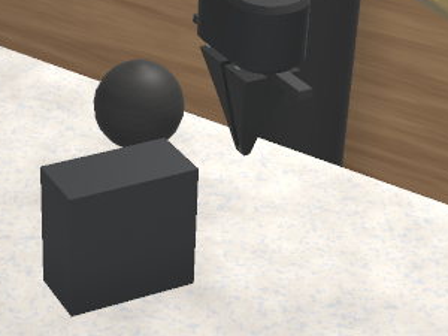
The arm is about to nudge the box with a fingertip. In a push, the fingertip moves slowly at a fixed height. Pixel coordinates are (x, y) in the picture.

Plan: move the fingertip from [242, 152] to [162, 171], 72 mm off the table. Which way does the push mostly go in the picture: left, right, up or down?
left

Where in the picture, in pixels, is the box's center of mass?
[118, 226]

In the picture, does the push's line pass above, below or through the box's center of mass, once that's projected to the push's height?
Through it

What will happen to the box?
It slides along with almost no turn.
